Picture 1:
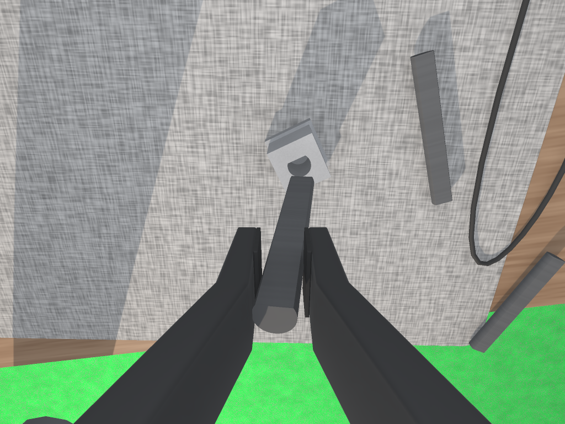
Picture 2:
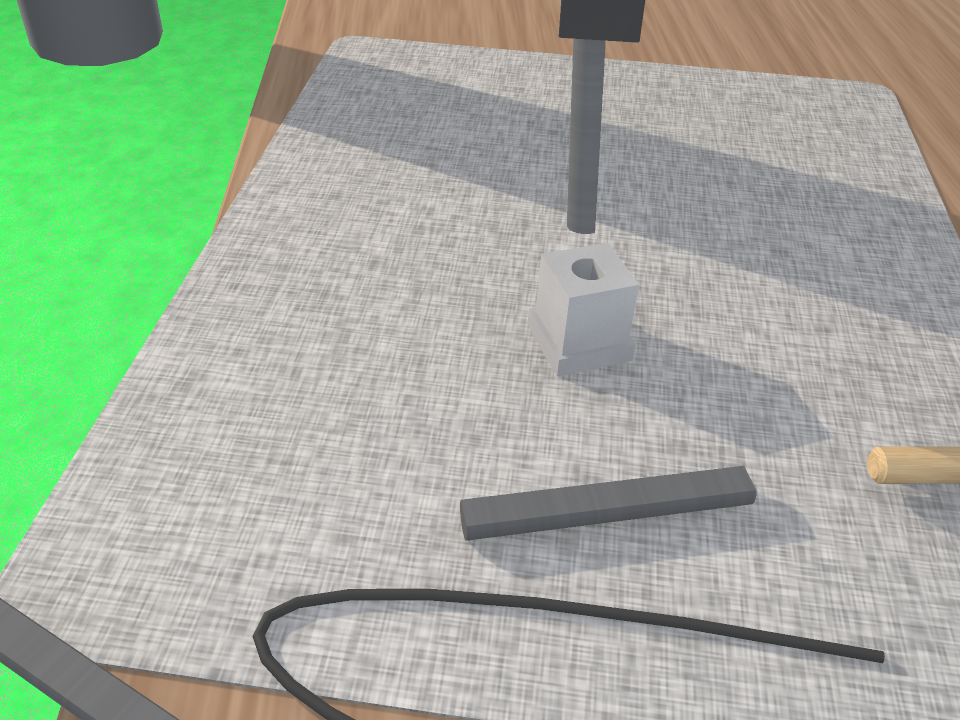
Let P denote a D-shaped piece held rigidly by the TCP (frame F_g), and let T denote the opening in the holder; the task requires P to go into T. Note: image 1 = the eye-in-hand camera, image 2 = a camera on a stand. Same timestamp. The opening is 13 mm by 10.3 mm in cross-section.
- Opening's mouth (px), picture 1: x=299, y=165
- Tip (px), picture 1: x=301, y=182
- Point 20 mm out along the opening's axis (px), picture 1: x=300, y=176
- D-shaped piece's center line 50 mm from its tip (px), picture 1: x=291, y=234
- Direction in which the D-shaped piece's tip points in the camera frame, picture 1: [0.13, -0.46, 0.88]
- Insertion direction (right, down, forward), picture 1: [0.01, -0.40, 0.92]
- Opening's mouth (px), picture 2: x=589, y=269
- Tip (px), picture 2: x=584, y=225
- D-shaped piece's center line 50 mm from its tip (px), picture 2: x=591, y=82
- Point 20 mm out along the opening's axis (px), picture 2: x=596, y=222
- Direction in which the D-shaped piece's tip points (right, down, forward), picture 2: [0.02, 0.82, 0.57]
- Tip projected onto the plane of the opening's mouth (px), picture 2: x=579, y=269
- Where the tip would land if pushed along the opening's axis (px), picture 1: x=300, y=172

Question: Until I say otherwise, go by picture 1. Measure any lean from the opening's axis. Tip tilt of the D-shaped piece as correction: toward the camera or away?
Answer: As correction, the tip should be tilted 3° away from the camera.

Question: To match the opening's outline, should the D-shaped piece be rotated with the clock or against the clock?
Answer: against

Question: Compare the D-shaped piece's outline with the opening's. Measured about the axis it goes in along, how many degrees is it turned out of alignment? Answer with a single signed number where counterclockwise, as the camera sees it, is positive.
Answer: -25 degrees

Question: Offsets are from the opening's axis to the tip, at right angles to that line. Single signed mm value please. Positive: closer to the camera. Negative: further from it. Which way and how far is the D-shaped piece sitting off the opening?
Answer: -3.7

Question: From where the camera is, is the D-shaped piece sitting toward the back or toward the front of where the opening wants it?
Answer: back

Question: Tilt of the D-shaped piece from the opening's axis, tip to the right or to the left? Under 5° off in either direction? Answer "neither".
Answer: Right

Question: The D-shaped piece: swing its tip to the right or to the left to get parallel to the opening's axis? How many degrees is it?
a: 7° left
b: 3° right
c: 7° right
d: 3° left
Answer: a
